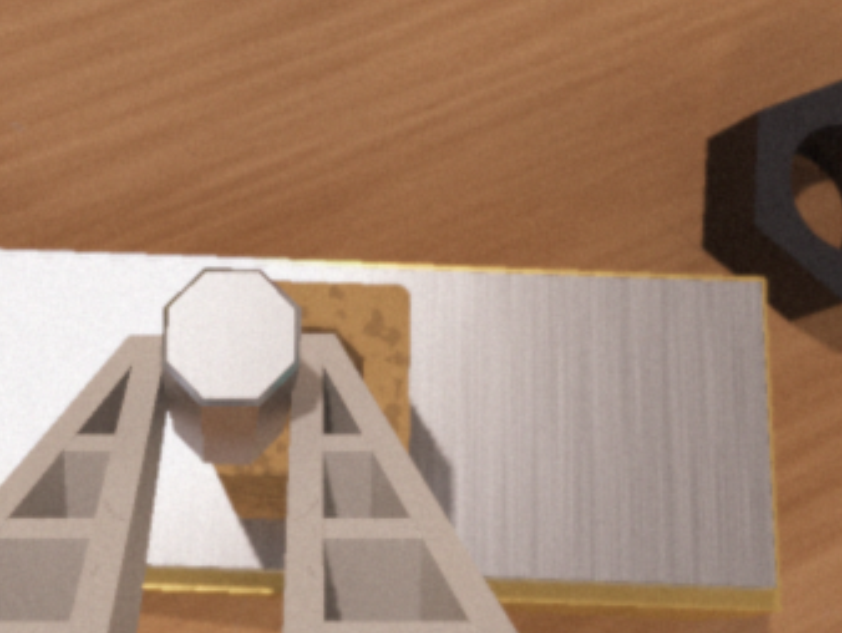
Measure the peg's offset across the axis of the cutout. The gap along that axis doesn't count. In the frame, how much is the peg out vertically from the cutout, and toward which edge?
7.3 mm, toward the bottom edge
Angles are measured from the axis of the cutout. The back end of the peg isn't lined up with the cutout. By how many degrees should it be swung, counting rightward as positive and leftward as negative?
-3°
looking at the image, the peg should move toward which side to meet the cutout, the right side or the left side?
the right side
